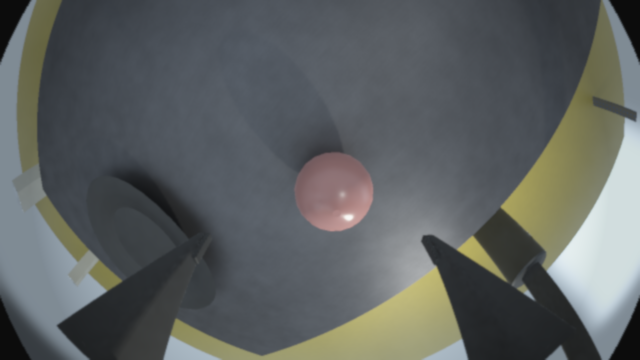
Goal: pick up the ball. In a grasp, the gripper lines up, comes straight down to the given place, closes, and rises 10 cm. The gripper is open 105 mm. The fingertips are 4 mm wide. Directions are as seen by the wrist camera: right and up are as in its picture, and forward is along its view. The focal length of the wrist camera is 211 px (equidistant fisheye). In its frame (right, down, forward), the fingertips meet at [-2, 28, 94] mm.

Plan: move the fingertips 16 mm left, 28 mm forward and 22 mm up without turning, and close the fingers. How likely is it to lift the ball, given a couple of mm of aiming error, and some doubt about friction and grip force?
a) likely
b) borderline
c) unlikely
b
